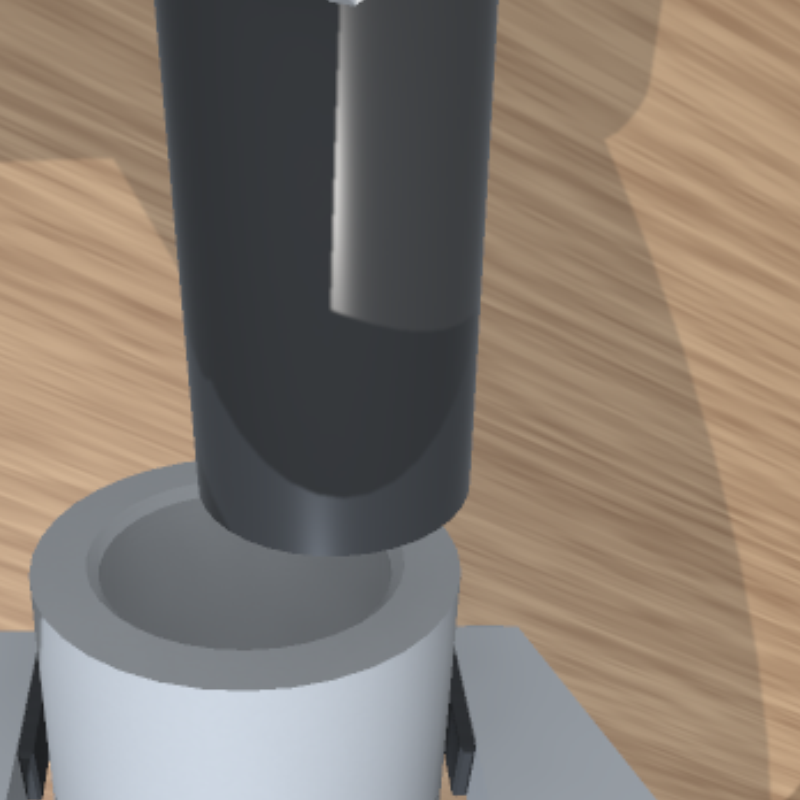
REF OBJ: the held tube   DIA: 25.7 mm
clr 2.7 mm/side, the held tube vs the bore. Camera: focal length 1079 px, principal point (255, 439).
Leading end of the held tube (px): (332, 475)
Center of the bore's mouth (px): (245, 553)
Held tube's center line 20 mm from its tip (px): (329, 279)
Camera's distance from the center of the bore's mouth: 11.6 cm
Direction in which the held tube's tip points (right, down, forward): [0.05, 0.86, 0.50]
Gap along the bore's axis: 13.0 mm
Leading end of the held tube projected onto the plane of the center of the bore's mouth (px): (329, 590)
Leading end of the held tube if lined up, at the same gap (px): (244, 443)

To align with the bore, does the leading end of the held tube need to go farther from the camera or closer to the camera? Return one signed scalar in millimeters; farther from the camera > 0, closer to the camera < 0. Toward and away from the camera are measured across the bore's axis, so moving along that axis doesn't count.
6.8

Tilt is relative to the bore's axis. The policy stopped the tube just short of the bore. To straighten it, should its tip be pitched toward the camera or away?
Its tip should be pitched toward the camera.

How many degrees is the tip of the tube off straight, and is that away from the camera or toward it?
4°, away from the camera

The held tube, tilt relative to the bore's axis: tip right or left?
Right

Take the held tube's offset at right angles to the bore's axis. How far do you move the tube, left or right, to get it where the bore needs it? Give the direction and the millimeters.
8.7 mm left

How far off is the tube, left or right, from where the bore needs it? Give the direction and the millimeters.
8.7 mm right
